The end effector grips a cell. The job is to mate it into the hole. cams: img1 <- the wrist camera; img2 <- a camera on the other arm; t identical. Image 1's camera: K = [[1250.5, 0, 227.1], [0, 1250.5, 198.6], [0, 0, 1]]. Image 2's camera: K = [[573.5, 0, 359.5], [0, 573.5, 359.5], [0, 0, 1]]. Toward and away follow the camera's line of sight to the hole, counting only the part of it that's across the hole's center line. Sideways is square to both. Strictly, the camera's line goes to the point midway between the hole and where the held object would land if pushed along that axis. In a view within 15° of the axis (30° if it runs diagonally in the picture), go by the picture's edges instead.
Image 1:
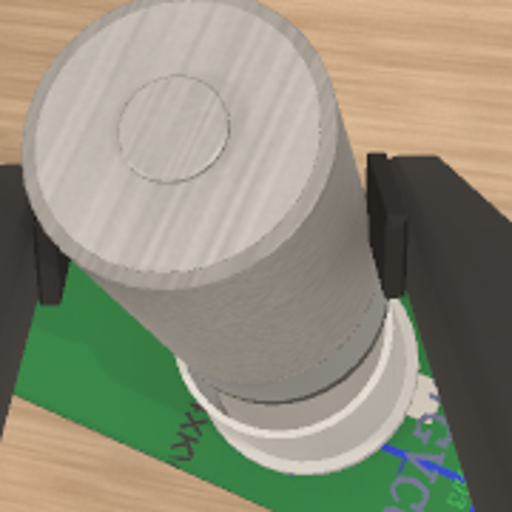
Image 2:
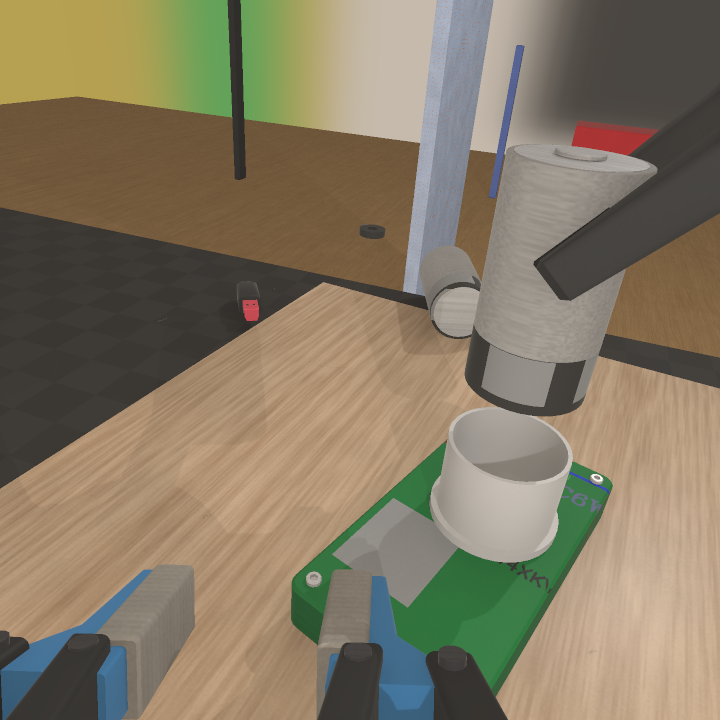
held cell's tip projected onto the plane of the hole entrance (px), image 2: x=509, y=437
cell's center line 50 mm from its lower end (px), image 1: x=199, y=170
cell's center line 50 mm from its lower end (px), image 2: x=567, y=204
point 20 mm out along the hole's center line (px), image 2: x=524, y=385
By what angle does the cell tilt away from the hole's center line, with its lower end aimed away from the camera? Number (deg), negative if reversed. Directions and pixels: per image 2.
0
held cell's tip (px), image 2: x=523, y=383
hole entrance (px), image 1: x=281, y=326
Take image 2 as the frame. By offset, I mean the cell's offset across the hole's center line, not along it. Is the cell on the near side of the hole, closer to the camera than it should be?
No
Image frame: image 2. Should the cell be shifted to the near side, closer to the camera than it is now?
Yes
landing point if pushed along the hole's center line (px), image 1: x=297, y=324
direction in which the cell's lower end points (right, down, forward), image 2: [-0.07, 0.86, 0.50]
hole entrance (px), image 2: x=509, y=442
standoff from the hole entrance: 19 mm
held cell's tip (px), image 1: x=276, y=292
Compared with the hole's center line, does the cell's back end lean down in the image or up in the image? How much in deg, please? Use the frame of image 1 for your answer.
0°
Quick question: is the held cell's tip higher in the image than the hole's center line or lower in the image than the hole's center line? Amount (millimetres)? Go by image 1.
0 mm
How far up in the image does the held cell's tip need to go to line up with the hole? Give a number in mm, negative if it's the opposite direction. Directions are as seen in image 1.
0
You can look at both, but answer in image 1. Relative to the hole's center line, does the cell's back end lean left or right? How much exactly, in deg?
right, 1°
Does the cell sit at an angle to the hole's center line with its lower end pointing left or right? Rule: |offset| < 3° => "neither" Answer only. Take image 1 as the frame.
neither
